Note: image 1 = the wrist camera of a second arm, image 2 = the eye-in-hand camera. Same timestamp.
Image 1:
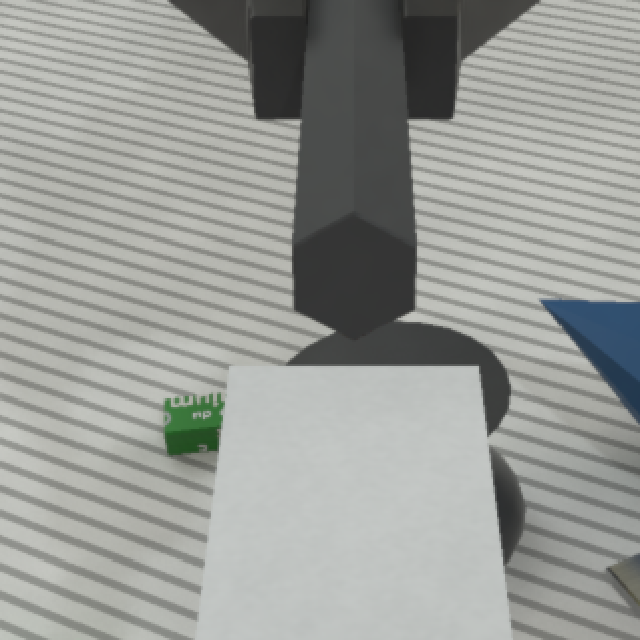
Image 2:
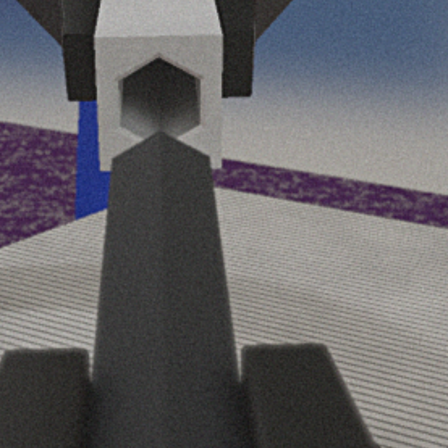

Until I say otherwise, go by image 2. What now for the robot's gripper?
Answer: It's lined up and straight, so push it straight in.
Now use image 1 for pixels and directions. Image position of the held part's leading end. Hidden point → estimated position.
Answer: x=354, y=279
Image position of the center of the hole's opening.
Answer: x=354, y=479
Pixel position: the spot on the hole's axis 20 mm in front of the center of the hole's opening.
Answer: x=354, y=348
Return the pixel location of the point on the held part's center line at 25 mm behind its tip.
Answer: x=354, y=170
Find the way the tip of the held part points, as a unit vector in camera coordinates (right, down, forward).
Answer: [0.00, 0.64, -0.77]
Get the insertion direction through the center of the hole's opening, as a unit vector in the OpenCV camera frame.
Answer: [0.00, 0.64, -0.77]
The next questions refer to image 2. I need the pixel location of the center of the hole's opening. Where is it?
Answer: x=159, y=104
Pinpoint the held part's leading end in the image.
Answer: x=161, y=183
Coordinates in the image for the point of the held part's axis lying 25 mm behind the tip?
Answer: x=163, y=268
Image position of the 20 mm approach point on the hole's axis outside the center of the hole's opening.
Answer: x=160, y=148
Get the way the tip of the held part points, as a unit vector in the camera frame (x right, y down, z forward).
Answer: [0.01, -0.42, 0.91]
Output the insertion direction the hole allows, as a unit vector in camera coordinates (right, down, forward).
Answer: [0.01, -0.42, 0.91]
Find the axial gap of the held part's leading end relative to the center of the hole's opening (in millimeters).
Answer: 33.0 mm
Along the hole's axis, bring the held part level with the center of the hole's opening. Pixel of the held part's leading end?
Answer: x=159, y=104
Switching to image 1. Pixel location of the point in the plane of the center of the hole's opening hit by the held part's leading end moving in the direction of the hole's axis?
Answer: x=354, y=479
